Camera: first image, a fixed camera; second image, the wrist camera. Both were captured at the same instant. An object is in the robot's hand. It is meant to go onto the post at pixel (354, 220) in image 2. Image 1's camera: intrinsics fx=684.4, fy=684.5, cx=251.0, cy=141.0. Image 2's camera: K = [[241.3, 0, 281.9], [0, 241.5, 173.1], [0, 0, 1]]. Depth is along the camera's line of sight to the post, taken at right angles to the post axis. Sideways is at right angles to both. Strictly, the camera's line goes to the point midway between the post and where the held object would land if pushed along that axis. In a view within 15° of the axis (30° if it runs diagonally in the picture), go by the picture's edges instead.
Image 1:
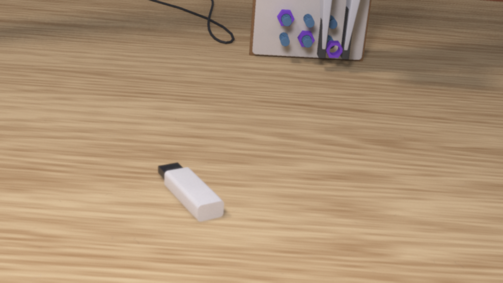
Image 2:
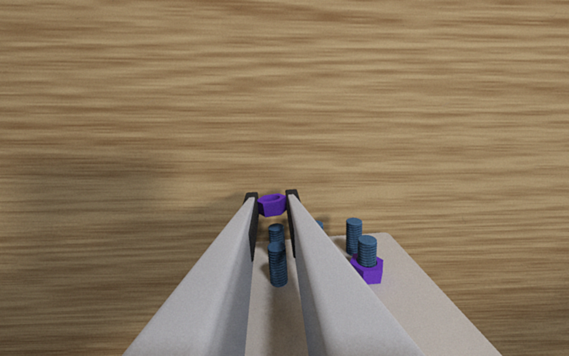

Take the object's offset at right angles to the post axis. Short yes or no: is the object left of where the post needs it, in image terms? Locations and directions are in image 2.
Yes

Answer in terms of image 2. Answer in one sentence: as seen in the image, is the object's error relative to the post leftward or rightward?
Its error is leftward.

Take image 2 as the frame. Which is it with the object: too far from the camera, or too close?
Too close to the camera, 6 mm.

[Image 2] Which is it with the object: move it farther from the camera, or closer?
Move it farther from the camera, 6 mm.

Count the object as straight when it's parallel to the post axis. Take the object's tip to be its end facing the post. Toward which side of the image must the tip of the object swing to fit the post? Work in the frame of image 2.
Left

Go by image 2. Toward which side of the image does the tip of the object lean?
Right
